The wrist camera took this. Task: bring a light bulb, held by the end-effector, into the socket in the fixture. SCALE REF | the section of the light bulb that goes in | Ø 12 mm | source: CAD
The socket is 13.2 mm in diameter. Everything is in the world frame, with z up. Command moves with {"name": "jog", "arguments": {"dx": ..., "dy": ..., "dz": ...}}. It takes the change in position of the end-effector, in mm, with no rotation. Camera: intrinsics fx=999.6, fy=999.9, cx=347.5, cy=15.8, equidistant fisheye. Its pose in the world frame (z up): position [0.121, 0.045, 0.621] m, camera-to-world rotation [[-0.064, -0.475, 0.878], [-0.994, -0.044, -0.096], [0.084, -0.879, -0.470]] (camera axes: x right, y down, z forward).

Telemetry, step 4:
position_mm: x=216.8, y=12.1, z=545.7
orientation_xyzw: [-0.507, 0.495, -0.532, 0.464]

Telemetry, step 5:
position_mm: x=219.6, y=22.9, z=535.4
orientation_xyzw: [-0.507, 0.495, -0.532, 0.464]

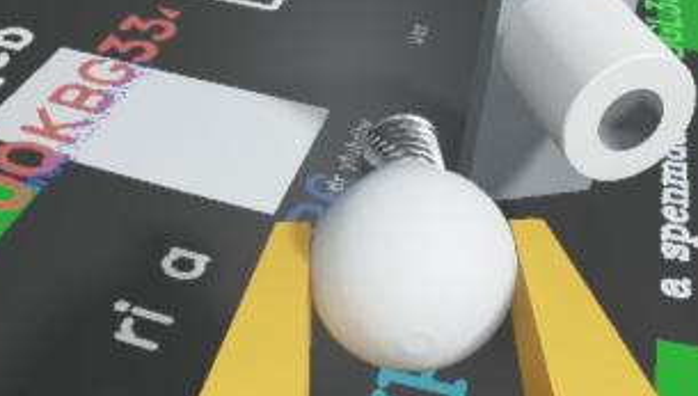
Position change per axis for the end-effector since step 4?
x=2.8, y=10.8, z=-10.3
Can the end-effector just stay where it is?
{"name": "jog", "arguments": {"dx": 0.0, "dy": 0.0, "dz": 0.0}}
